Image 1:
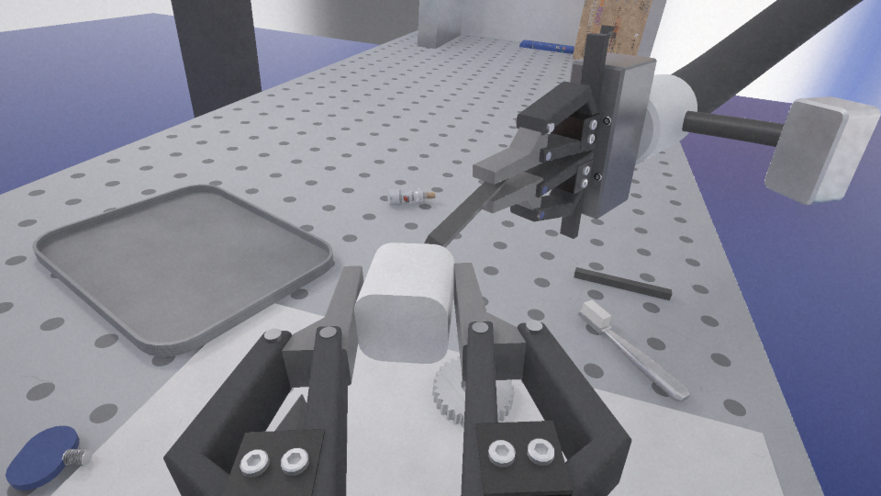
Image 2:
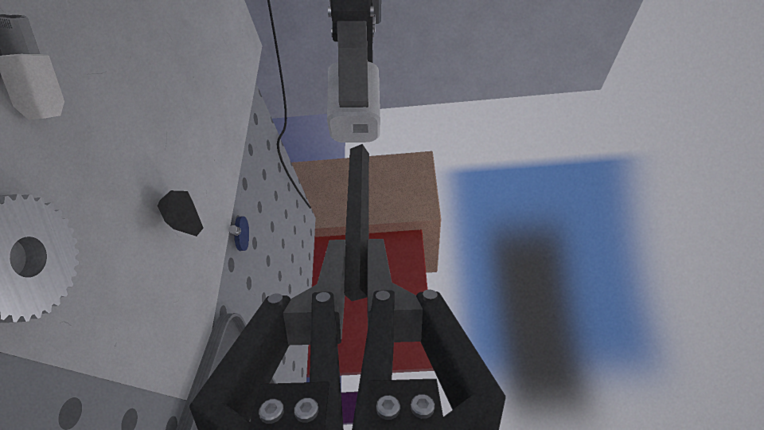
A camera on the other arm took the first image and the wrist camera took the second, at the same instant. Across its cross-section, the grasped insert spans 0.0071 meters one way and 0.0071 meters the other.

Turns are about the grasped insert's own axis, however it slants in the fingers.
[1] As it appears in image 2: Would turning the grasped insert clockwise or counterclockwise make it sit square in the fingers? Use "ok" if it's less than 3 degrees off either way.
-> clockwise
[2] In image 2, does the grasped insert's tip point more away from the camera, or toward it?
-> away
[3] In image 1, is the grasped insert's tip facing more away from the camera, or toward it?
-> toward
